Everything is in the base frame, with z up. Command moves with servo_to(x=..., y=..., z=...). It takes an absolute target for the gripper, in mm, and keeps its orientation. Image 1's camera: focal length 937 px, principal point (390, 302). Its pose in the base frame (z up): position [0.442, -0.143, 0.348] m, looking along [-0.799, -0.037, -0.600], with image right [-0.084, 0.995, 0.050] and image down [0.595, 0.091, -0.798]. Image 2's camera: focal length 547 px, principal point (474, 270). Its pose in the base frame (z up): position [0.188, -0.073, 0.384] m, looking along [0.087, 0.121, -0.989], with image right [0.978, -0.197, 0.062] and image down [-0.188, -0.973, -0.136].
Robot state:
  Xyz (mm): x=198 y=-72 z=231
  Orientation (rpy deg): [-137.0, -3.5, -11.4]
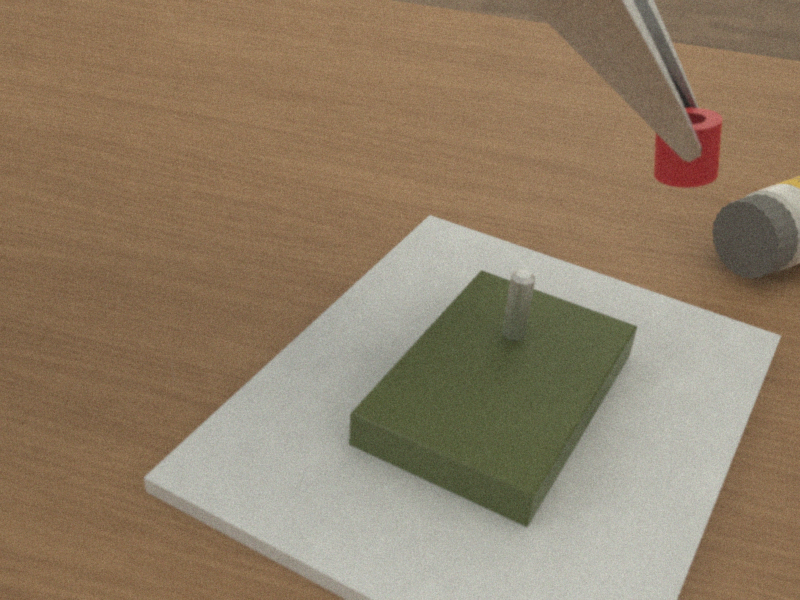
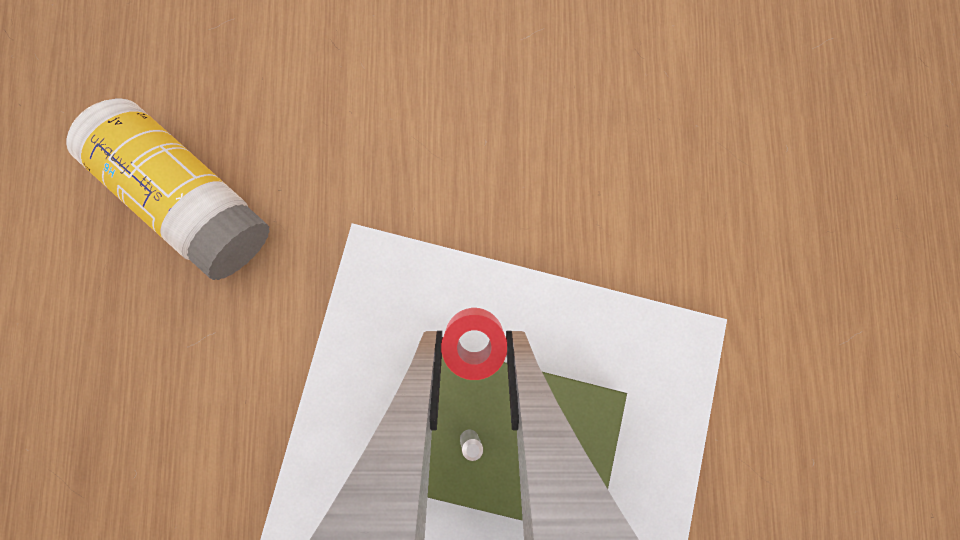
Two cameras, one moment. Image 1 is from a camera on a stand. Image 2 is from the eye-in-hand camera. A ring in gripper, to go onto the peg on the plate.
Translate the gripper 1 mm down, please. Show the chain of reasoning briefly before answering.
Now at x=198 y=-72 z=231
Move by x=0 y=0 z=-1
x: 198 + 0 = 198
y: -72 + 0 = -72
z: 231 - 1 = 230
Answer: servo_to(x=198, y=-72, z=230)
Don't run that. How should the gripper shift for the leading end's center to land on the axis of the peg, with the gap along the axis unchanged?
servo_to(x=192, y=-112, z=231)
